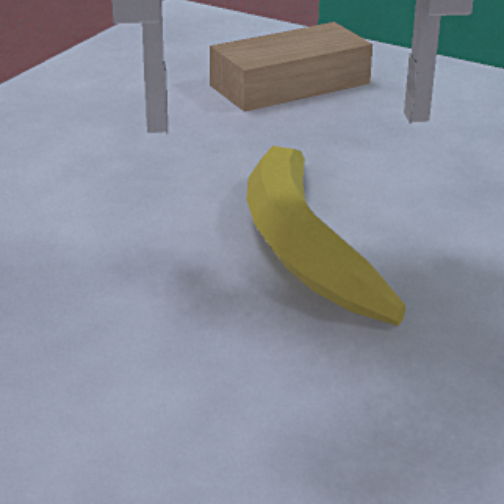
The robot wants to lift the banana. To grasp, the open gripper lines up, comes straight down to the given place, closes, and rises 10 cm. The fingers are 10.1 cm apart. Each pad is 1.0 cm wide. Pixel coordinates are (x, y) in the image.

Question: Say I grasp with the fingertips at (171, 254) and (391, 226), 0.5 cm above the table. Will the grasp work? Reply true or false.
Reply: true
